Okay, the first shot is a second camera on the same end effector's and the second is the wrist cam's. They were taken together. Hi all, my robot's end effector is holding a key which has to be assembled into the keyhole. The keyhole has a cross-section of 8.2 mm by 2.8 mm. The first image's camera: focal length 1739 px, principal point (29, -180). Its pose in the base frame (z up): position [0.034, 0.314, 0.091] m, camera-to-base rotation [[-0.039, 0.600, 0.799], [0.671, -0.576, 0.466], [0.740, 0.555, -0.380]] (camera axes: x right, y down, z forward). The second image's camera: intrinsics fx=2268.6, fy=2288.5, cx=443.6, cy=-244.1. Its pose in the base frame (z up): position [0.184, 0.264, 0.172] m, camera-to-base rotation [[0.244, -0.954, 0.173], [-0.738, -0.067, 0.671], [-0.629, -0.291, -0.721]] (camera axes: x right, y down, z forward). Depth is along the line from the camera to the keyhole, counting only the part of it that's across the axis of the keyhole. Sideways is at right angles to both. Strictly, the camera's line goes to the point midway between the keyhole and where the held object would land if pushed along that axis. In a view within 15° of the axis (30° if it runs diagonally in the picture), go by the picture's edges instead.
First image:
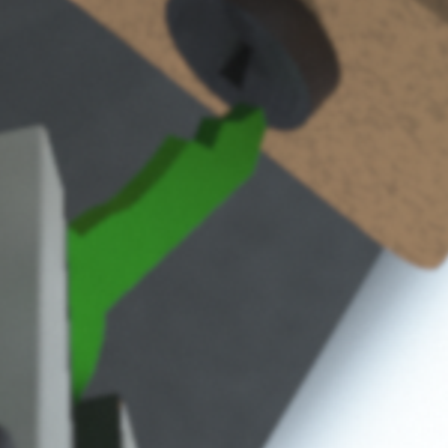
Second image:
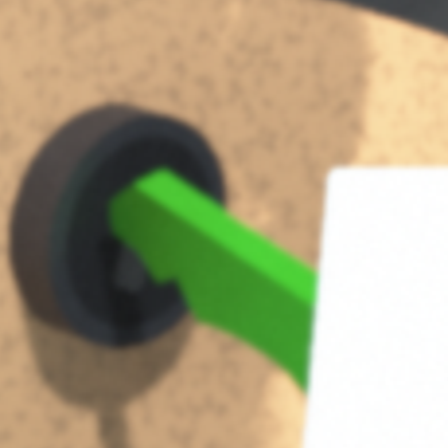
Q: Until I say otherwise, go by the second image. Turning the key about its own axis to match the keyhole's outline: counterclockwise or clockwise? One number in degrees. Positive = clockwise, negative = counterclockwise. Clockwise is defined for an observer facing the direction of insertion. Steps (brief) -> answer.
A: Across its tip, its midline runs from (111, 215) to (140, 201)
Matched to the keyhole, that would run from (113, 206) to (139, 211)
So it's rolled about 33° counterclockwise
Answer: 33
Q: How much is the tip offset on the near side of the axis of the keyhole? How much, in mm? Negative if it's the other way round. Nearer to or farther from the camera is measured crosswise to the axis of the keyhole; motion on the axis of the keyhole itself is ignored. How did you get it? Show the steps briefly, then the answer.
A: The second image: tip at (126, 208), keyhole at (141, 231)
The first image: tip at (253, 115), keyhole at (235, 60)
Let g be the gap along the axis, d the offset away from the second image's camera, and s the offset downward in the second image
s ≈ -1.1 mm
In the second image it looks -1.5 mm out along the axis: 0.68 g + 0.73 d = -1.5
In the first image it looks 4.6 mm across the axis (right is positive): -0.99 d - 0.16 s = 4.6
Solving: g = 2.6 mm, d = -4.5 mm
Answer: 4.5
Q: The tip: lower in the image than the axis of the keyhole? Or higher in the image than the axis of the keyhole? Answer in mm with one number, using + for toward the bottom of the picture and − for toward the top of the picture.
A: -1.1
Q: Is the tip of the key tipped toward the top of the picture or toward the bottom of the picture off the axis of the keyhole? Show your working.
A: Tip at (126, 208)
10 mm back along its center line: (213, 269)
If it were straight, that would be at (221, 238)
The difference has a component of 31.4 px toward the bottom of the picture
At about 15.26 px/mm, that's 31.4 / 15.26 = 2.1 mm
Its back end leans asin(2.1 / 10) = 12° that way, so its tip points toward the top of the picture
Answer: Up
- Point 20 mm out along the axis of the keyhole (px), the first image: (93, 208)
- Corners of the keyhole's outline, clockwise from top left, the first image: (229, 29), (253, 48), (241, 91), (217, 72)
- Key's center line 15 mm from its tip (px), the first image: (150, 207)
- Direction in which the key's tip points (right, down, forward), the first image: [0.67, -0.43, 0.61]
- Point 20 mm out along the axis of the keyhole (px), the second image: (335, 293)
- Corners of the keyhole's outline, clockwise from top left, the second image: (142, 172), (170, 178), (140, 289), (112, 285)
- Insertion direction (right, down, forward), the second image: [-0.74, -0.07, 0.67]
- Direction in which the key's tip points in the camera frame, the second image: [-0.69, -0.27, 0.67]
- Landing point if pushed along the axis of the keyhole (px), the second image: (103, 201)
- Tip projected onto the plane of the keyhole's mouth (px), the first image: (270, 97)
